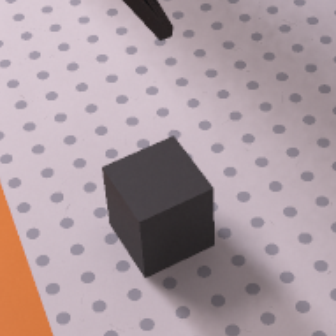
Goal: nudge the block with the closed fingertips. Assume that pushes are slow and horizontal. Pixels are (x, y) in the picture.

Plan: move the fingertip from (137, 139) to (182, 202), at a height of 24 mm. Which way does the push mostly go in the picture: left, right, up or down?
down

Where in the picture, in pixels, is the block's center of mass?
(159, 207)

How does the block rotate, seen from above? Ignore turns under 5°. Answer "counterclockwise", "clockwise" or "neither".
clockwise
